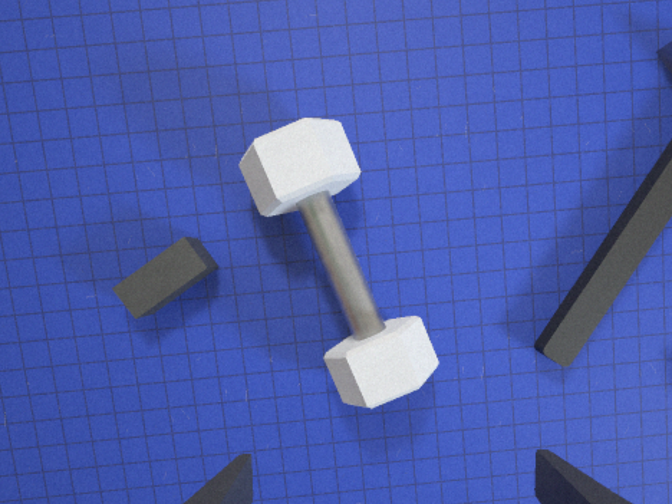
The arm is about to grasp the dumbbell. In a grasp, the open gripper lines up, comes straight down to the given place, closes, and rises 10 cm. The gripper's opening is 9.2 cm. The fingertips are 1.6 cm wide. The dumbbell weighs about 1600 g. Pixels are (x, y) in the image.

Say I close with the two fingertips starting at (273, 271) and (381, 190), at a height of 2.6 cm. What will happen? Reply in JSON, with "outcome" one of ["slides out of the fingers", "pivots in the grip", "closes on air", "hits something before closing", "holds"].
{"outcome": "pivots in the grip"}
